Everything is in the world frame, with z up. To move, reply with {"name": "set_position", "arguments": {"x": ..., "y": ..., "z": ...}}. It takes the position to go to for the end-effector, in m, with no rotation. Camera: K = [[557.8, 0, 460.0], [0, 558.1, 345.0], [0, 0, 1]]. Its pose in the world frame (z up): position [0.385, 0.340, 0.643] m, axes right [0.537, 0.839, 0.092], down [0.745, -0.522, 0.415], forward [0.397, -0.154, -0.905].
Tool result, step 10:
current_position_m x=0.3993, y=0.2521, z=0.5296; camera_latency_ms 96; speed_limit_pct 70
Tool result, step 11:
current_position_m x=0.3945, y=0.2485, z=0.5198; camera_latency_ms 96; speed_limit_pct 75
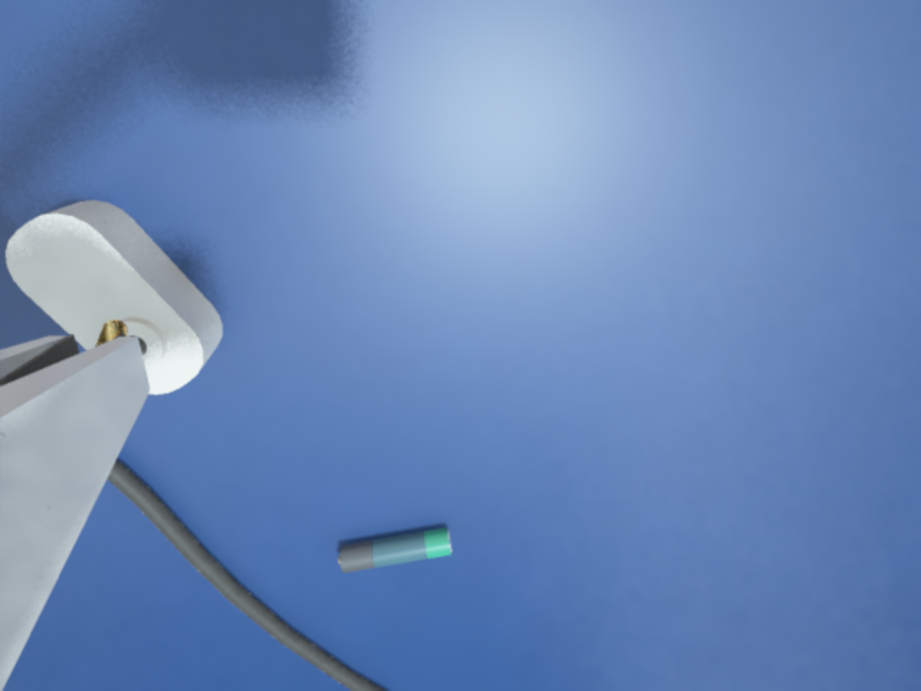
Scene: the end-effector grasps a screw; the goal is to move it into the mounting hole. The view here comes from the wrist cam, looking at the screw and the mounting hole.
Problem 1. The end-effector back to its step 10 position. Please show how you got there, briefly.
Now at x=0.3945, y=0.2485, z=0.5198
Move by x=0.0048, y=0.0036, z=0.0098
x: 0.3945 + 0.0048 = 0.3993
y: 0.2485 + 0.0036 = 0.2521
z: 0.5198 + 0.0098 = 0.5296
So: {"name": "set_position", "arguments": {"x": 0.3993, "y": 0.2521, "z": 0.5296}}
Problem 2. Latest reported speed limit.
75%
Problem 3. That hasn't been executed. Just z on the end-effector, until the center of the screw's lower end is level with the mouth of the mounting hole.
{"name": "set_position", "arguments": {"x": 0.3945, "y": 0.2485, "z": 0.5125}}
